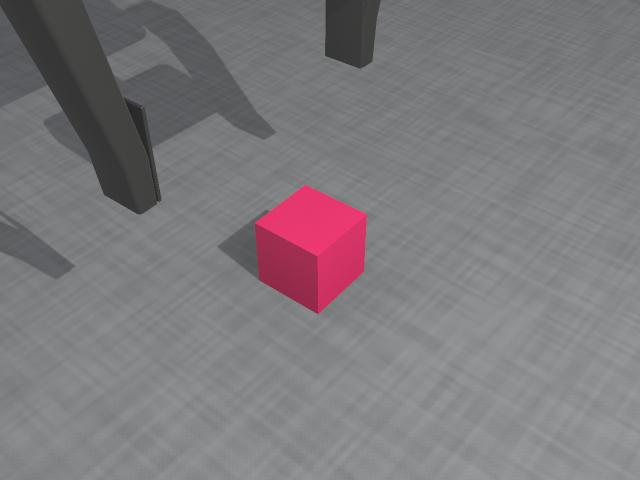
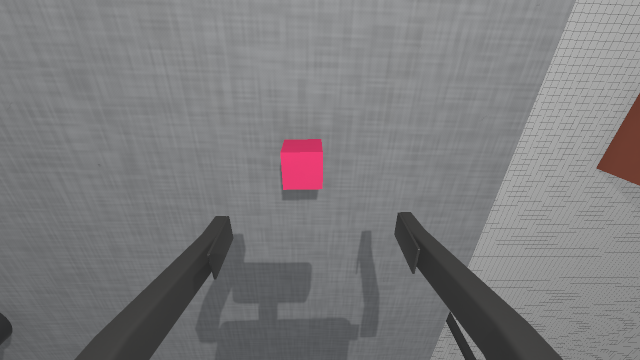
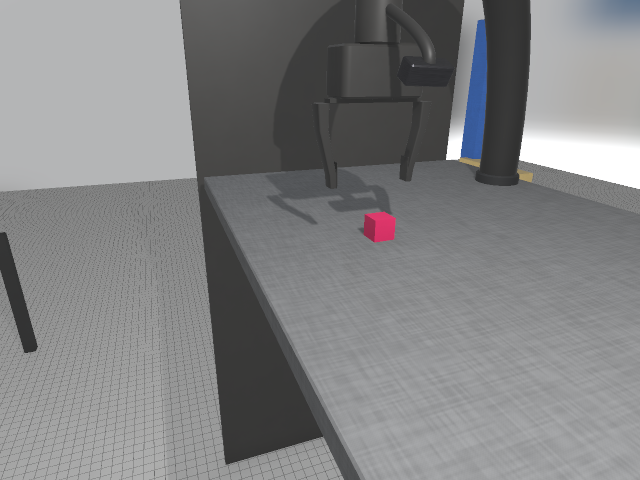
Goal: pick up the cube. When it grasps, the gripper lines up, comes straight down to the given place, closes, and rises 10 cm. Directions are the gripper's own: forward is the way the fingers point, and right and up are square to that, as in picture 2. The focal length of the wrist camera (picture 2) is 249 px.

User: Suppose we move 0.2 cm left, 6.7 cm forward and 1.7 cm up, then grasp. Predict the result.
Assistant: It's held firmly, and lifts cleanly.

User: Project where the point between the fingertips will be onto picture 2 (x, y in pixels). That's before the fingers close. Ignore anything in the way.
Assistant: (310, 162)

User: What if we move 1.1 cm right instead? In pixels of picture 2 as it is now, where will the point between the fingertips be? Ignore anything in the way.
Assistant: (330, 224)

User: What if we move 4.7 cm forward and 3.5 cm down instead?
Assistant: (314, 225)

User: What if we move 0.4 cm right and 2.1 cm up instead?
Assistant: (320, 197)

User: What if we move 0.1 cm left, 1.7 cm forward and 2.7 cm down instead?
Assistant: (313, 240)
